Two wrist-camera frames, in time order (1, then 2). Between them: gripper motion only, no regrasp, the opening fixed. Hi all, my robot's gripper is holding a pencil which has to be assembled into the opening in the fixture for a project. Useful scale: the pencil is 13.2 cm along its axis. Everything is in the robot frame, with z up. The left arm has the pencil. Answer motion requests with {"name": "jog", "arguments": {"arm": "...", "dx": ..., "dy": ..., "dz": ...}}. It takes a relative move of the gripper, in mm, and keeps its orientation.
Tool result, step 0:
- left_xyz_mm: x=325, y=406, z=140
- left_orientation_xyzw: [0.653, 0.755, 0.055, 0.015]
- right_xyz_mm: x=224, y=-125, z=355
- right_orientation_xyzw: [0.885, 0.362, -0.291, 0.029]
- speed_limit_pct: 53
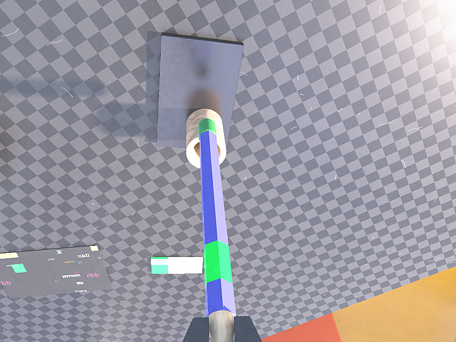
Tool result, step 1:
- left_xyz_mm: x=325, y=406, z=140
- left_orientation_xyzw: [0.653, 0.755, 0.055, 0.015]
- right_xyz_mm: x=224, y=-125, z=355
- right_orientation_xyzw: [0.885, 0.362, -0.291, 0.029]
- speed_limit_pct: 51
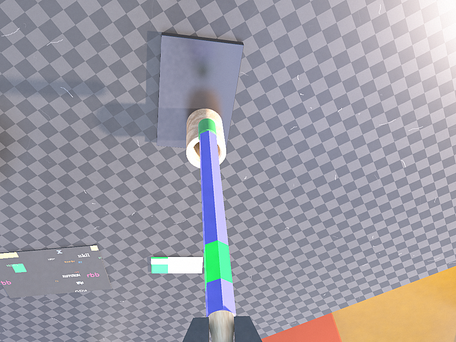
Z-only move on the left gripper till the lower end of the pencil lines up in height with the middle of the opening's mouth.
{"name": "jog", "arguments": {"arm": "left", "dx": 0, "dy": 0, "dz": -4}}
